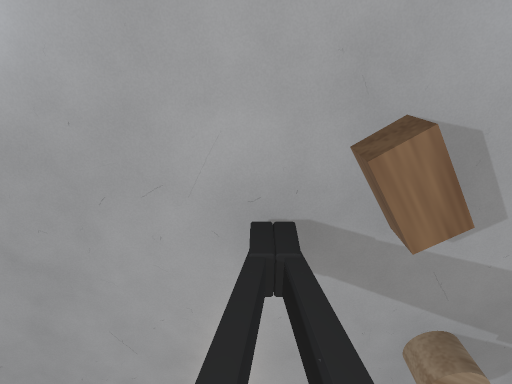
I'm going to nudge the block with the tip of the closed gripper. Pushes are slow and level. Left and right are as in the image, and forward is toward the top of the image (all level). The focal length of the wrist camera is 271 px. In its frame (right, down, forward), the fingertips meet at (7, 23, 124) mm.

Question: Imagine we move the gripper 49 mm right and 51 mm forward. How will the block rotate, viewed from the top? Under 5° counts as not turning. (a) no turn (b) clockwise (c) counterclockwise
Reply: b
